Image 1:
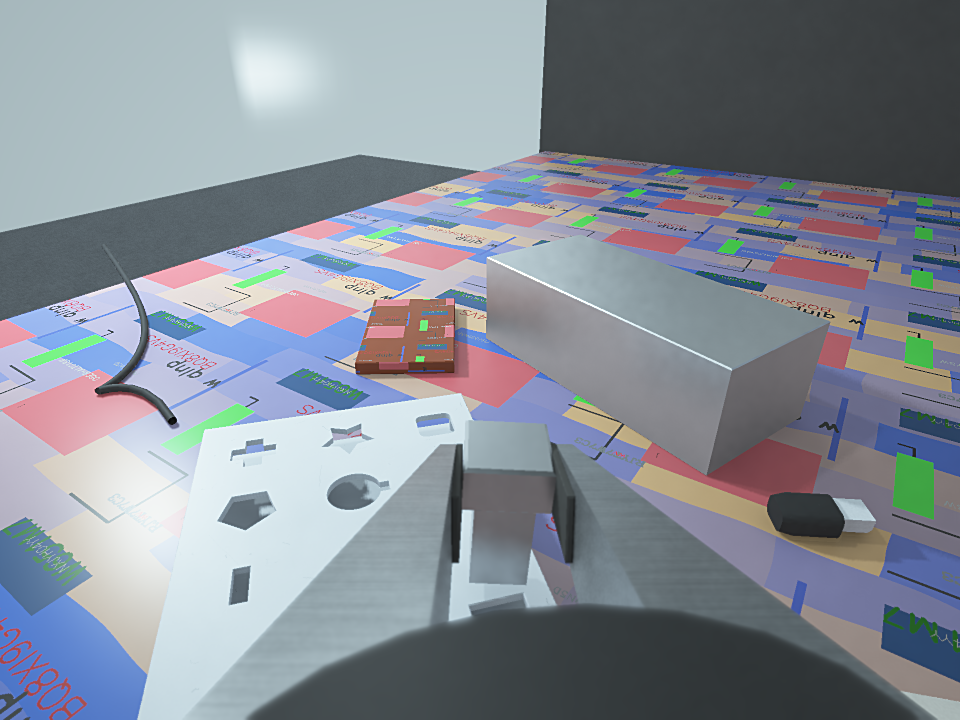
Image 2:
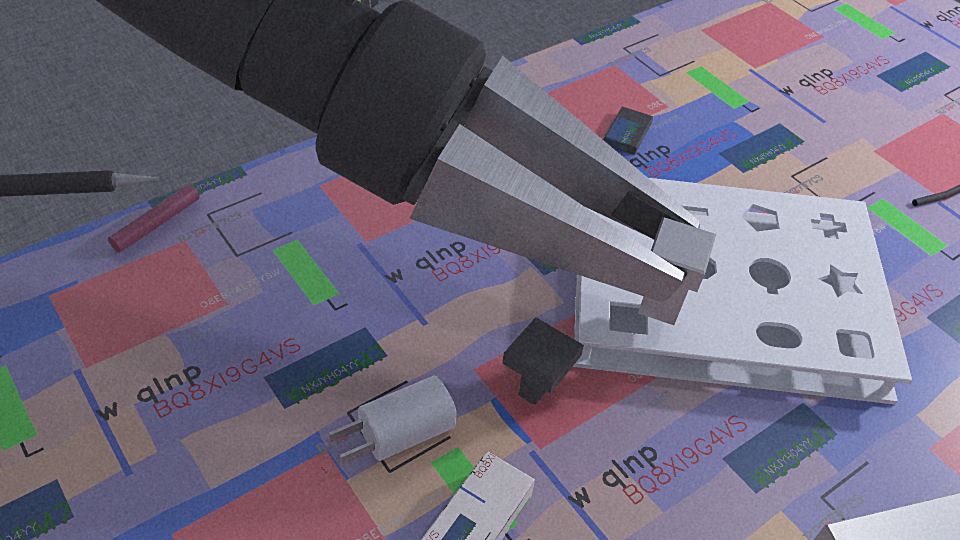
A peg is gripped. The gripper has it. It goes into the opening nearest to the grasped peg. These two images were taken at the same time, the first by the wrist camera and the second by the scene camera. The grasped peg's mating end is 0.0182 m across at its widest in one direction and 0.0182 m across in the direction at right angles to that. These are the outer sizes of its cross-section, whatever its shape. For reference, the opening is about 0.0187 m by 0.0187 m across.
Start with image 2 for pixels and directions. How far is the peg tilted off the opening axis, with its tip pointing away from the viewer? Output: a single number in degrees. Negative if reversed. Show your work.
If it were straight, the peg would be seen about 42° from end-on
It's seen about 39° from end-on
Its rear end leans 42 - 39 = 3° toward the viewer, so its tip points away from the viewer
So: 3

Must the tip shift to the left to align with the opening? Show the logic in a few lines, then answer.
Tip at (659, 306), opening at (628, 317)
Gap along the axis ≈ 12.0 mm
Pushed straight in, it lands at (654, 322)
Its miss has a component of 26.5 px to the right
Scale that way ≈ 2.04 px/mm
Offset = 26.5 / 2.04 = 13.0 mm
So: Yes

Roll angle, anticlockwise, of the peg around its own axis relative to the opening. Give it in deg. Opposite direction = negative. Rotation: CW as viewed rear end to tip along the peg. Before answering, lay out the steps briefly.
Across its tip, its midline runs from (644, 301) to (675, 312)
Matched to the opening, that would run from (643, 304) to (676, 308)
So it's rolled about 15° clockwise
So: -15

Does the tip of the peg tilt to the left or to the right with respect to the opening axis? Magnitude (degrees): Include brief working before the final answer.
Tip at (659, 306)
30 mm back along its center line: (674, 268)
If it were straight, that would be at (673, 265)
The difference has a component of 1.7 px to the right
At about 2.2 px/mm, that's 1.7 / 2.2 = 0.8 mm
Its rear end leans asin(0.8 / 30) = 2° that way, so its tip points to the left
So: Left, 2°
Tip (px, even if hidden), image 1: (496, 564)
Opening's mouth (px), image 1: (504, 622)
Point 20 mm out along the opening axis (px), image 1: (506, 579)
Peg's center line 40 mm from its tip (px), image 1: (506, 466)
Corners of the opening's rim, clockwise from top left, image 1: (469, 605), (523, 593), (542, 641), (484, 656)
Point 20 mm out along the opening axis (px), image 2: (636, 291)
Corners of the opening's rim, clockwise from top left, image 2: (609, 301), (646, 305), (647, 334), (609, 330)
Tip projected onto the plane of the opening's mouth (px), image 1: (496, 589)
